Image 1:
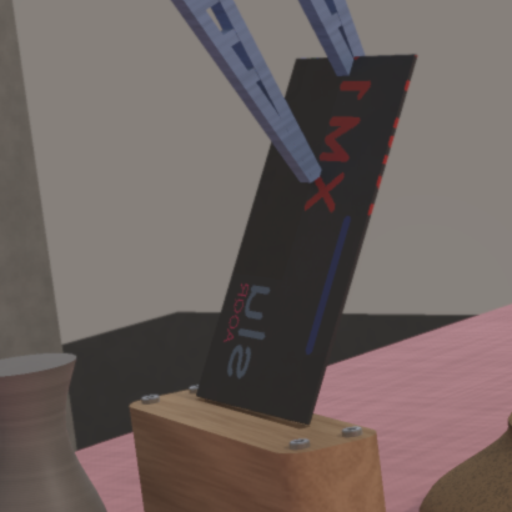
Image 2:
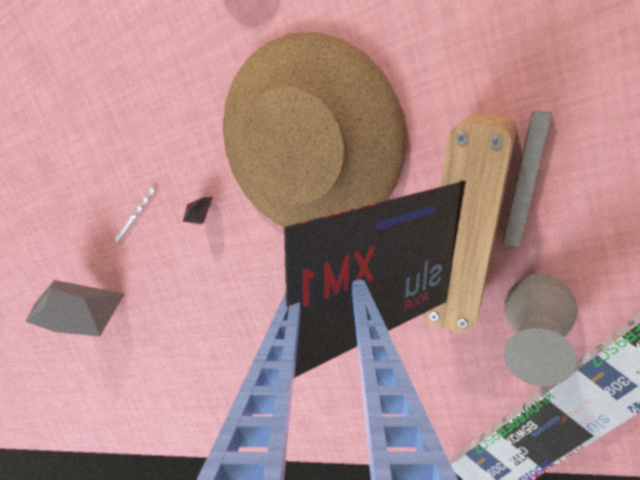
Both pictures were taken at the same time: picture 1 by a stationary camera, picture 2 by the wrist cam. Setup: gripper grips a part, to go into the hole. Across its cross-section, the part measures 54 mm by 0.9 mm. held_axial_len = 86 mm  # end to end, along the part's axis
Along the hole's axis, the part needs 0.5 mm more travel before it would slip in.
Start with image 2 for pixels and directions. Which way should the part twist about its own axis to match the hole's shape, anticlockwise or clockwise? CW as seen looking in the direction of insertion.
Clockwise
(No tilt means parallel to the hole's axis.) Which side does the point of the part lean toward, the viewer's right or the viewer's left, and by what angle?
The viewer's right, 25°
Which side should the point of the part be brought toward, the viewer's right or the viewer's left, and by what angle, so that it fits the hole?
The viewer's left, 25°
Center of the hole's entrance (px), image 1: (249, 412)
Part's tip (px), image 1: (250, 410)
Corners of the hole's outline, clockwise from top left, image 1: (196, 399), (204, 397), (308, 426), (299, 428)
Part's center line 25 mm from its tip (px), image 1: (280, 306)
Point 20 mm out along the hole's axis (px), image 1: (238, 327)
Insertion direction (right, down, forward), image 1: [0.11, 0.98, 0.16]
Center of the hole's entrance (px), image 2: (452, 244)
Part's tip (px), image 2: (452, 244)
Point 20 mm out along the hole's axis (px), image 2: (444, 262)
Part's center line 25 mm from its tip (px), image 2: (413, 259)
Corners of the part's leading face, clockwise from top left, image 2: (458, 185), (460, 185), (447, 299), (445, 298)
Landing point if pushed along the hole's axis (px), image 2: (452, 244)
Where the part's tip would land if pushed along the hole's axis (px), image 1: (250, 412)
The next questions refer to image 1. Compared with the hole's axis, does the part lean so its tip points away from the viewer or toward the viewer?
Toward
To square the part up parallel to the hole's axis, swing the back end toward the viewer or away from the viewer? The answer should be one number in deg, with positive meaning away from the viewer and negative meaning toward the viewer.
-12
